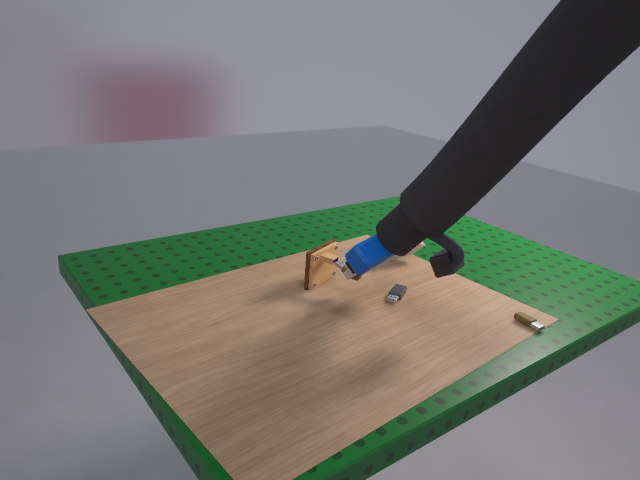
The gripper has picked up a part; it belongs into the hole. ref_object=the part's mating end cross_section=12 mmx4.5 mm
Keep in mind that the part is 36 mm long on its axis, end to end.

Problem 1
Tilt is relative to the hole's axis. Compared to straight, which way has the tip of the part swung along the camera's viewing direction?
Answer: Toward the camera

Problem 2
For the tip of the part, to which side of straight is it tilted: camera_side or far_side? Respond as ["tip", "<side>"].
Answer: ["tip", "camera_side"]

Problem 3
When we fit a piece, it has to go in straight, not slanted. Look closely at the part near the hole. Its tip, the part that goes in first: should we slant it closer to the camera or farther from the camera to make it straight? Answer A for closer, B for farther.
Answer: B

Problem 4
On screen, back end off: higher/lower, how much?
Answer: Lower, 17°

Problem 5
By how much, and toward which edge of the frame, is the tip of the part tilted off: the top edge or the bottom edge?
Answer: 17° toward the top edge

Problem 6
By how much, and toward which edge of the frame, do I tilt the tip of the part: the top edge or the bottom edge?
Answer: 17° toward the bottom edge
